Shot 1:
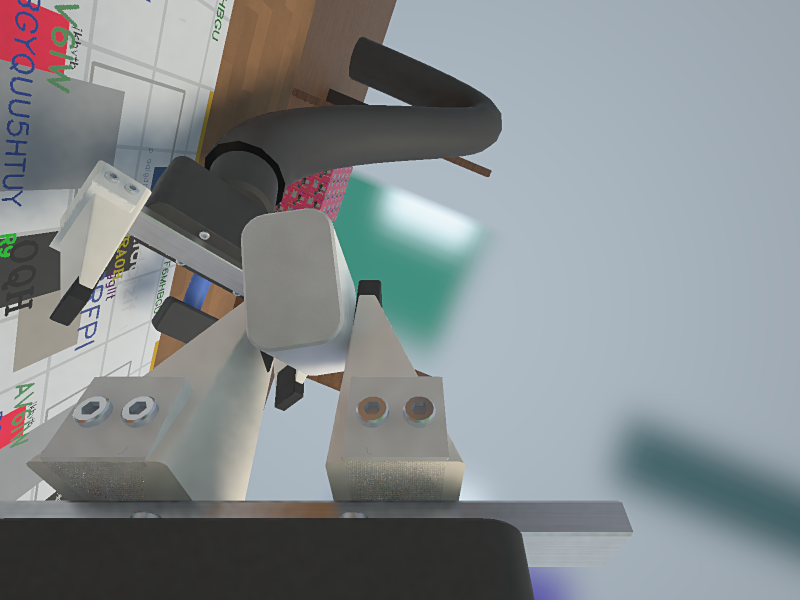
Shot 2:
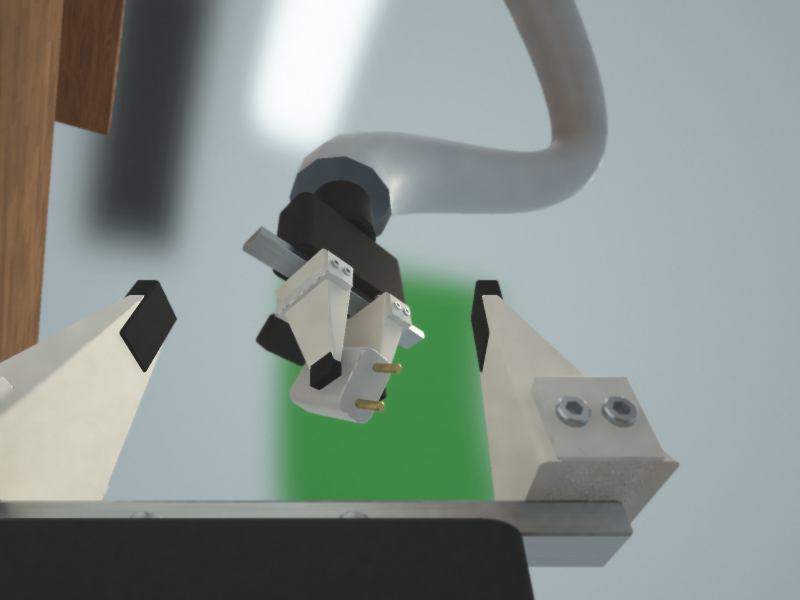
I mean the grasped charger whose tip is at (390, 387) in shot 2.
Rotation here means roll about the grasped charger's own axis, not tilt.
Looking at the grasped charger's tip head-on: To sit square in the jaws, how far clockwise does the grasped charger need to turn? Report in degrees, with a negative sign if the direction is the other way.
-9
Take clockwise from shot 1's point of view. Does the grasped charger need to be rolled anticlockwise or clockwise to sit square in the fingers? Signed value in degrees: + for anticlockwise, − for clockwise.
-9
